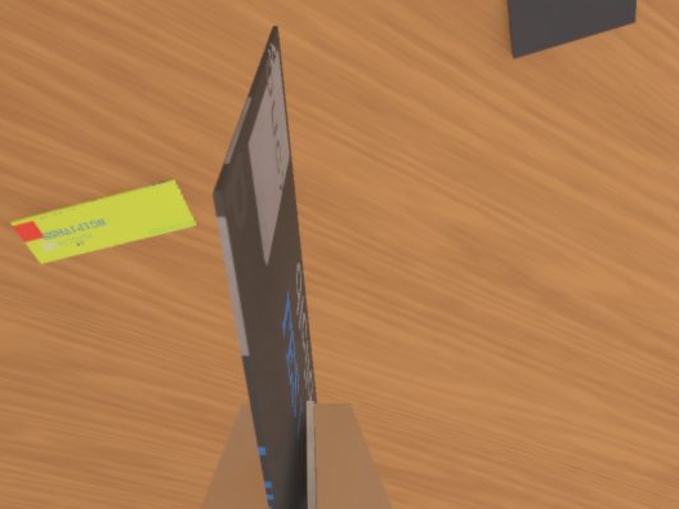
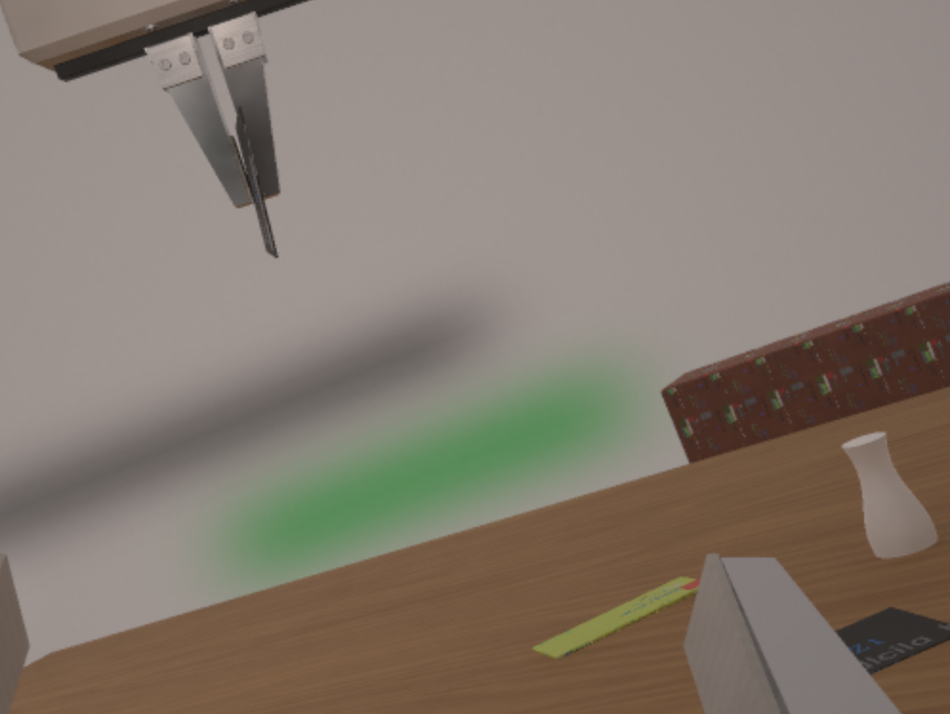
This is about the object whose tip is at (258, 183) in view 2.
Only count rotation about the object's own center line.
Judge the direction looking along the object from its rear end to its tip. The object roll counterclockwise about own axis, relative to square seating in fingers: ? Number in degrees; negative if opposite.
5
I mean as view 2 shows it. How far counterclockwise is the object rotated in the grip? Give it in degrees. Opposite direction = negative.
-5
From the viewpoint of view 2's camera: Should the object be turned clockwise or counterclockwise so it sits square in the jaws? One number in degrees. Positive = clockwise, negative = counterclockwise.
-5
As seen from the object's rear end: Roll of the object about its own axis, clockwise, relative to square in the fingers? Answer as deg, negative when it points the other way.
-5
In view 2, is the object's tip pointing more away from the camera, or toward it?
Toward
